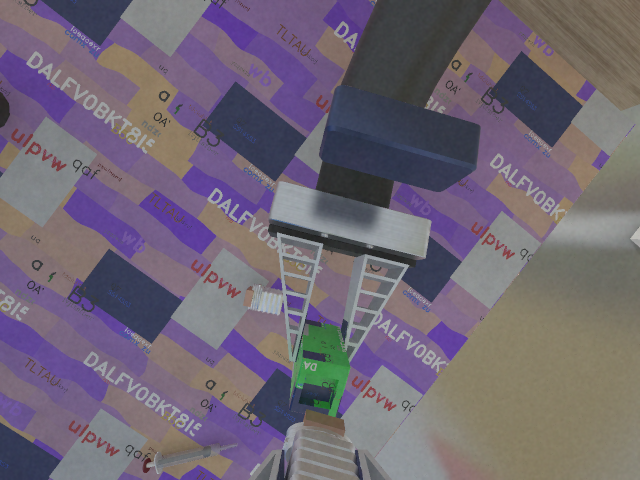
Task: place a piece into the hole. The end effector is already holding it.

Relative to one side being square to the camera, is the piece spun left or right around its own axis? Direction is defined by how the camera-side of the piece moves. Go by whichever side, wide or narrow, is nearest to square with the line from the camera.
Right
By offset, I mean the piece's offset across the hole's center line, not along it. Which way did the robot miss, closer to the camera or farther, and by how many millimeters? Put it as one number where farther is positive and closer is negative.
+1.7 mm
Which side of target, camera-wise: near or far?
Far.
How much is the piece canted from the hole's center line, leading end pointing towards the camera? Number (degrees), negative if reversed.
-9.8
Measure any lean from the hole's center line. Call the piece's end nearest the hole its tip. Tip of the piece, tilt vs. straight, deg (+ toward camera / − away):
-9.8°
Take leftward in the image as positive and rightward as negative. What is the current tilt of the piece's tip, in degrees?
-2.0°
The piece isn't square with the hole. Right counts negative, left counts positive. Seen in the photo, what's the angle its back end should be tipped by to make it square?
-2.0°
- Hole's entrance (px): (318, 391)
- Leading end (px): (319, 432)
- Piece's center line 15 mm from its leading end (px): (319, 455)
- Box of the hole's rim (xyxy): [298, 373, 338, 409]
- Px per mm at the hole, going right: 1.6
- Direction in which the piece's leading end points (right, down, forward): [0.00, 0.04, 1.00]
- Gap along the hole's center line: 27.2 mm
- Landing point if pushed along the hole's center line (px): (317, 394)
